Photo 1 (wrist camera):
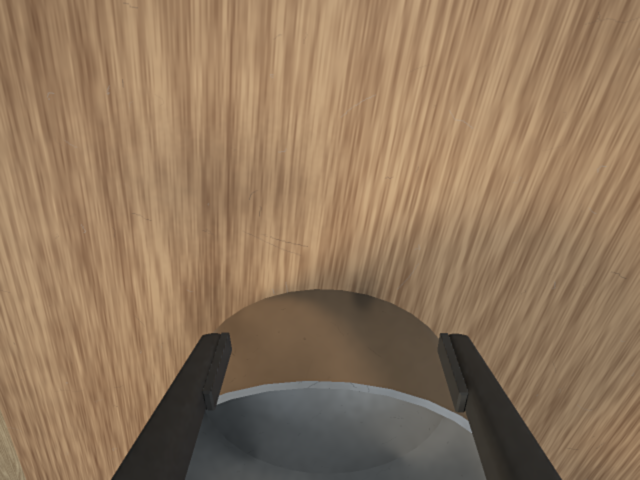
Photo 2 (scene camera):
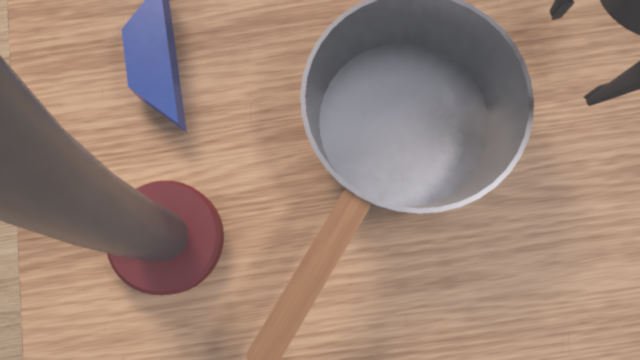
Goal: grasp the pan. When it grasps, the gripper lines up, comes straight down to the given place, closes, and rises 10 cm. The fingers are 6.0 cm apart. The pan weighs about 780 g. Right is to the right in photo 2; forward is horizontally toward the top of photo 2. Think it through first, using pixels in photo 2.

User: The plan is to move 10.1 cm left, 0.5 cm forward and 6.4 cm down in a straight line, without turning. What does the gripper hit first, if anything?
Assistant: Path of the gripper's tip: (571, 56) to (414, 82)
Height above the table: 7.8 cm to 1.4 cm
After 3.7 cm, a finger hits the pan at (533, 99).
Answer: The pan
